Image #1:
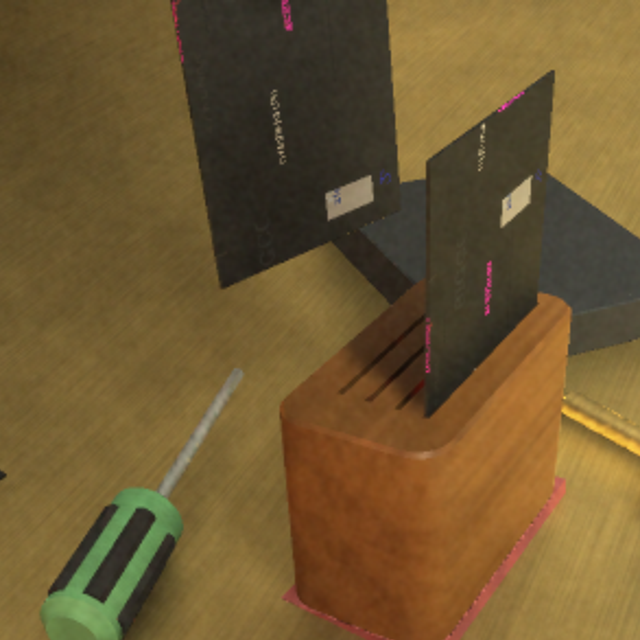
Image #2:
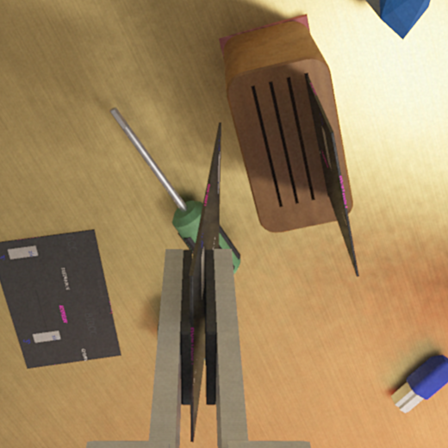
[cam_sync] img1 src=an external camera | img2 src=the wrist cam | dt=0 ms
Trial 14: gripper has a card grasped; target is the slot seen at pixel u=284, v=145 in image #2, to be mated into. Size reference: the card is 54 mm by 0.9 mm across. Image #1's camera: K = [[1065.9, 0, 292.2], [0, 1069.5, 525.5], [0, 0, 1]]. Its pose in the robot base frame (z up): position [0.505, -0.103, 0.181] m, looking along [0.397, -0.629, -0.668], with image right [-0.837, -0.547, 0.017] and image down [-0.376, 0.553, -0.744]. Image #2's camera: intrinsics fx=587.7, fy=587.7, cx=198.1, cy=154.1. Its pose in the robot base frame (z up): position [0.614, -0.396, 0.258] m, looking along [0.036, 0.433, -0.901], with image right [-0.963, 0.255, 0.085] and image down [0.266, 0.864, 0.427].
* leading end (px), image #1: x=315, y=247
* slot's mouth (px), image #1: x=429, y=342
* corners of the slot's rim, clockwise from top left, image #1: x=366, y=398, x=478, y=292, x=484, y=293, x=373, y=400
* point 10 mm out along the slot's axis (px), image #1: x=430, y=301
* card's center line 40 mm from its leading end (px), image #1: x=293, y=54
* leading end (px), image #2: x=219, y=189
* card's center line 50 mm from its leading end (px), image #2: x=205, y=273
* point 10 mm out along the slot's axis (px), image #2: x=287, y=157
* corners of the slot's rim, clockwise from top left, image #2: x=268, y=84, x=272, y=83, x=298, y=201, x=295, y=202
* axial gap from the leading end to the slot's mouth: 18.3 mm
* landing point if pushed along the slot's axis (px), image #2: x=218, y=166
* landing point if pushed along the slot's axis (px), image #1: x=320, y=321

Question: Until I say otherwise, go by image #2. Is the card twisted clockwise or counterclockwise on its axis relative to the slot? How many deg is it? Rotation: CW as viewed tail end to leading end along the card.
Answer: clockwise, 14.8 degrees

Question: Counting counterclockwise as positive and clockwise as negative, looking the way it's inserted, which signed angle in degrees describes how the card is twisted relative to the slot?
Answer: -14.8°

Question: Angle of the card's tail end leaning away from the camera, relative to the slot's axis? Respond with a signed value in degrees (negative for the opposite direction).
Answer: -1.3

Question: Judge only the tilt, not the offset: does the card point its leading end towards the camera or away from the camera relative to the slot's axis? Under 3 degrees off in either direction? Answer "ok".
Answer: ok

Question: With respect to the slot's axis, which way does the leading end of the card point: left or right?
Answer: right

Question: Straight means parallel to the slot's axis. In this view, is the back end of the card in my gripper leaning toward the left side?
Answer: Yes

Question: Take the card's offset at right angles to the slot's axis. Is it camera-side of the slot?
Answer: No.

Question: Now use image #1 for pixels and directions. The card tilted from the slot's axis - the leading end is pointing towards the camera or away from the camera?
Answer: towards

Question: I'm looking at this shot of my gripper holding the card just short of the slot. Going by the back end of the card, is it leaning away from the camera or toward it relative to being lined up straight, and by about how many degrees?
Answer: Away from the camera, 4.0°

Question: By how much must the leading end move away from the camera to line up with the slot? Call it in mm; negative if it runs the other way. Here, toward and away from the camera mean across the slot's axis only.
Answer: -11.8

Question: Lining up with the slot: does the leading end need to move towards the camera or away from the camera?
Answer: towards
